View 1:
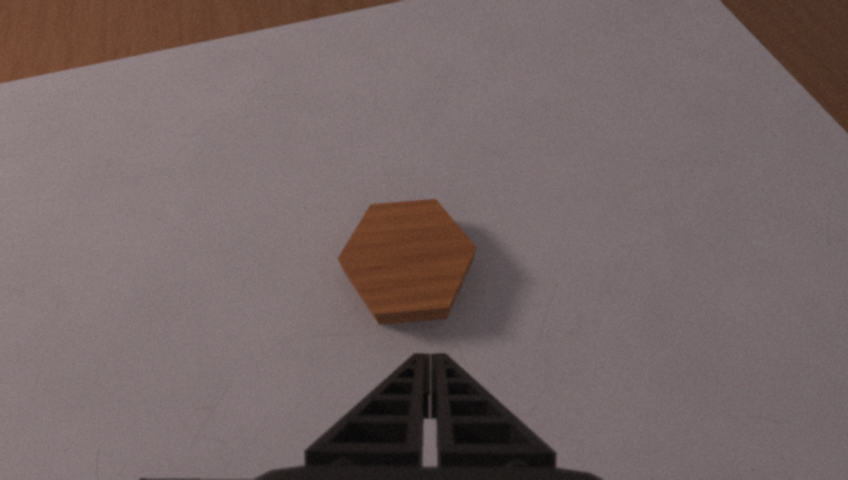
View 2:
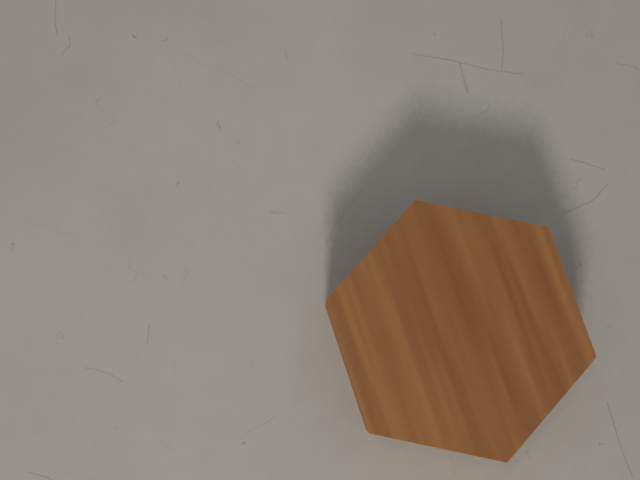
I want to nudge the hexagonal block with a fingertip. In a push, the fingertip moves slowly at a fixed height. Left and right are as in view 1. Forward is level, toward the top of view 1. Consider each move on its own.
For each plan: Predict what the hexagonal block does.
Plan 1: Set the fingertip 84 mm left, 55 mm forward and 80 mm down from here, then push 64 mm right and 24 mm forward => It slides along with almost no turn.
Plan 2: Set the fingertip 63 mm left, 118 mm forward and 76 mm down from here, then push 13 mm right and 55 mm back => It slides, and turns counterclockwise by about 25° (seen from above).
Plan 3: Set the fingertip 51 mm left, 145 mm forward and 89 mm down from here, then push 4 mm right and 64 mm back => It slides, and turns counterclockwise by about 45° (seen from above).
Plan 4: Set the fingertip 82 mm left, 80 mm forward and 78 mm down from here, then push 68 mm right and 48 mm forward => It slides, and turns clockwise by about 50° (seen from above).
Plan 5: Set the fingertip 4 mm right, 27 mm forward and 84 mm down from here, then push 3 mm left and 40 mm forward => It slides, and turns counterclockwise by about 5° (seen from above).
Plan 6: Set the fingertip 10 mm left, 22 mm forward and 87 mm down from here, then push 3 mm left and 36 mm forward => It slides along with almost no turn.
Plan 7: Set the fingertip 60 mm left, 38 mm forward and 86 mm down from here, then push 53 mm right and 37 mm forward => It slides, and turns counterclockwise by about 20° (seen from above).
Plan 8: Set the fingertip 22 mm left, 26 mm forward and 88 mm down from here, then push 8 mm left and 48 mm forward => It slides, and turns clockwise by about 20° (seen from above).
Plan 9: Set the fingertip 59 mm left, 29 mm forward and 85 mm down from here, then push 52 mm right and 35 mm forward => It slides, and turns counterclockwise by about 25° (seen from above).
